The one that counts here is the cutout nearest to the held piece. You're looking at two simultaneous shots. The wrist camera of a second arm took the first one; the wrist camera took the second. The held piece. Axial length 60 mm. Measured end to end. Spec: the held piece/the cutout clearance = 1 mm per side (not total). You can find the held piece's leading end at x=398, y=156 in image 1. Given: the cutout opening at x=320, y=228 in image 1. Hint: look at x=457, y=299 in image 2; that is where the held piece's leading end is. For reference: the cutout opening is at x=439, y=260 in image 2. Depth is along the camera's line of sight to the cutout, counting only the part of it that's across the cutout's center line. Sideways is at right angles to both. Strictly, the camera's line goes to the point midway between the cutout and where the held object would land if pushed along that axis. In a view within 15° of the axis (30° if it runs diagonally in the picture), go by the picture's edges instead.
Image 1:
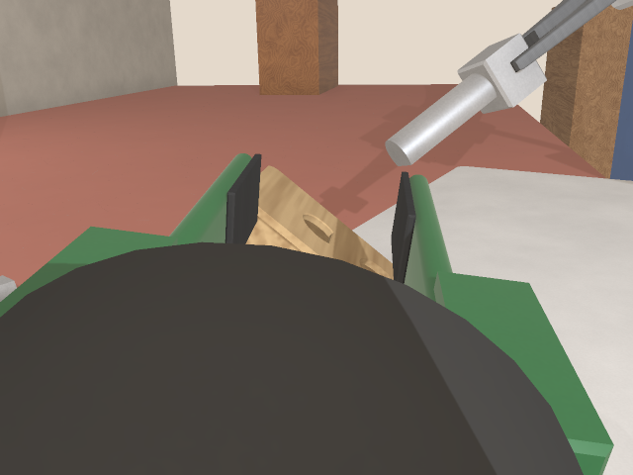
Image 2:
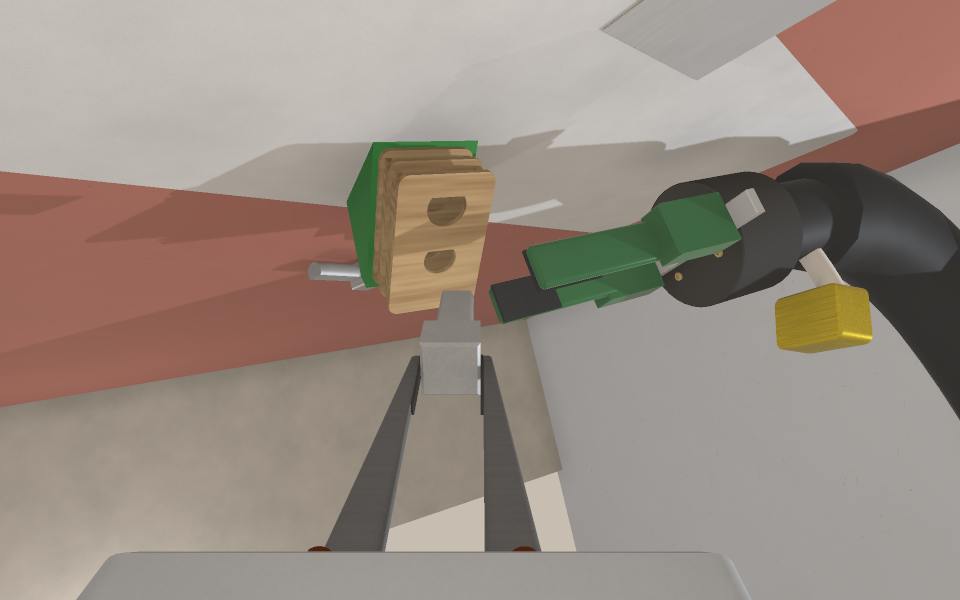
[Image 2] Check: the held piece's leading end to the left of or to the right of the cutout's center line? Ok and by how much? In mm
left, 3.4 mm
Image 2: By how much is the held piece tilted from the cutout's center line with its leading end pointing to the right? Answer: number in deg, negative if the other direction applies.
+14
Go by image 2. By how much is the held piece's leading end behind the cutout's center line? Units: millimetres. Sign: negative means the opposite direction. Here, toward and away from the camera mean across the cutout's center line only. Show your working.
Image 2: leading end at x=457, y=299, cutout at x=439, y=260
Image 1: leading end at x=398, y=156, cutout at x=320, y=228
Let g be the gap along the axis, d the offset away from image 2's camera, and s the offset to the right in image 2
s ≈ -3.4 mm
In image 2 it looks 17.8 mm out along the axis: 0.65 g + 0.76 d + 0.01 s = 17.8
In image 1 it looks 37.3 mm out along the axis: 0.95 g - 0.2 d - 0.24 s = 37.3
Solving: g = 36.7 mm, d = -7.9 mm
So: -7.9
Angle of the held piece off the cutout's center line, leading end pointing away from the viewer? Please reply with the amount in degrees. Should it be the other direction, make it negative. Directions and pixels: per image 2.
+27
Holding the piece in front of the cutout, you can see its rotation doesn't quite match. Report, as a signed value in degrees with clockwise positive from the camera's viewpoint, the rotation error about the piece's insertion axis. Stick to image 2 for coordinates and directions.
-6 degrees
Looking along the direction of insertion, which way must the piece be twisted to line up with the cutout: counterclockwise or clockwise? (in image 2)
clockwise
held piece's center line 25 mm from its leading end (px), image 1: x=450, y=115
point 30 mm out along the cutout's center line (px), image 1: x=375, y=166
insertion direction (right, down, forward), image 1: [-0.62, 0.71, 0.33]
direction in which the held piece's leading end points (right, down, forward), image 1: [-0.77, 0.62, -0.16]
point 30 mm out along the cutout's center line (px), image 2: x=464, y=296
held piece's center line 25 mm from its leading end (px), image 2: x=454, y=324
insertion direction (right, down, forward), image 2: [-0.42, -0.59, 0.69]
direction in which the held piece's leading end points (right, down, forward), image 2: [0.00, -0.39, 0.92]
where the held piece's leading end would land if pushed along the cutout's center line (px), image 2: x=426, y=253
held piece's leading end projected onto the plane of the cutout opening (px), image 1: x=332, y=230
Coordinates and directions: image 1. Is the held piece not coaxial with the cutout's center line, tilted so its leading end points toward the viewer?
yes
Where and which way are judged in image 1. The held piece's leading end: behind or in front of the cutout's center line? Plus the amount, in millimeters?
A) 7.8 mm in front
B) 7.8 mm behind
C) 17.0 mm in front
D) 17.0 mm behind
B
